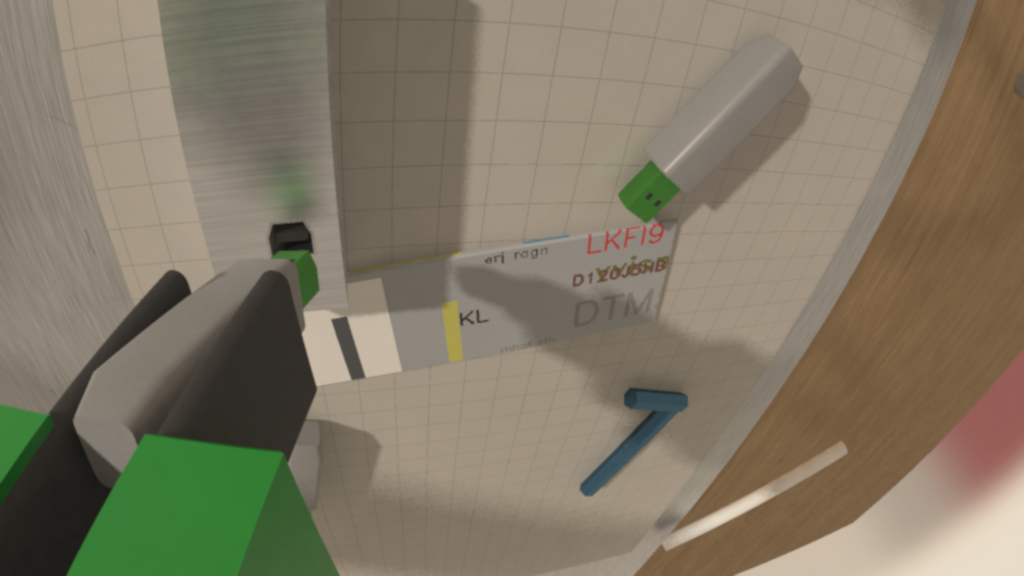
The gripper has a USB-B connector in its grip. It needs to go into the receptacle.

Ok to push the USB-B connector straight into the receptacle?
No. Swing the USB-B connector's tail end 21° to the right and 17° further from the camera, pivoting on its tip. Turn it 4° clockwise, as seen from its tail end. Move the USB-B connector 1.7 mm to the left. Then guide it straight in.

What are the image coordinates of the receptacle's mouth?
[290, 239]

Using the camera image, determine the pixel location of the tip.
[297, 270]

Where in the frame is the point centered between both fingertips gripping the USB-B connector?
[242, 331]

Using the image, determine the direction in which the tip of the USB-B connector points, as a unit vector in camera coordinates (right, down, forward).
[0.02, -0.37, 0.93]

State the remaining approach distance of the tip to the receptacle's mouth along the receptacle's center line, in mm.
9.3 mm

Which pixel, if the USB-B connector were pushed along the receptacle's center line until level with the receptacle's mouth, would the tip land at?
[299, 238]

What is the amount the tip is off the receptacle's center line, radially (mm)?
1.8 mm
